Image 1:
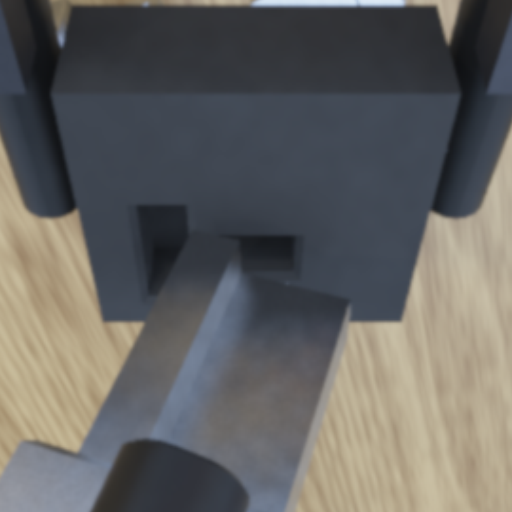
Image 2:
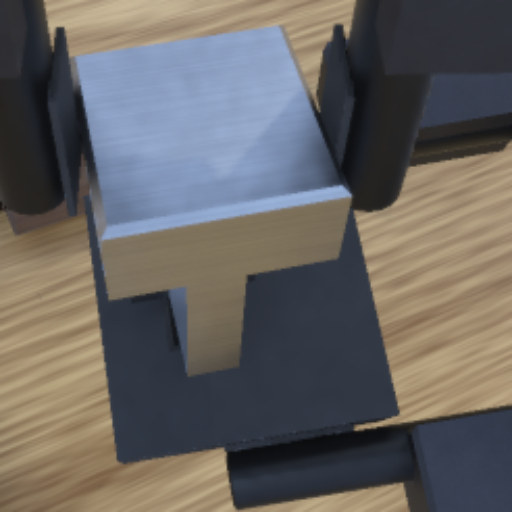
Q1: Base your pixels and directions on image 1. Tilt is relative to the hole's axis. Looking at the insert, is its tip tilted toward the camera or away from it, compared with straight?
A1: away
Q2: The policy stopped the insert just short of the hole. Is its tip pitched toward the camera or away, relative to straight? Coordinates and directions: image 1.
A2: Its tip is pitched away from the camera.
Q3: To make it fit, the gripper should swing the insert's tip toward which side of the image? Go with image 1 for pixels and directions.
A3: Left
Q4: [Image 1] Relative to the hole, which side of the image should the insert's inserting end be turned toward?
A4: Left
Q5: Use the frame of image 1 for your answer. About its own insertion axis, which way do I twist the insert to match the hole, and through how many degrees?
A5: Clockwise, through 3 degrees.
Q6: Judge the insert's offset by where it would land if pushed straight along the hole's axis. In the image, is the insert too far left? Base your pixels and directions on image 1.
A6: No
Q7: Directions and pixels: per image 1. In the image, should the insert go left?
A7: Yes
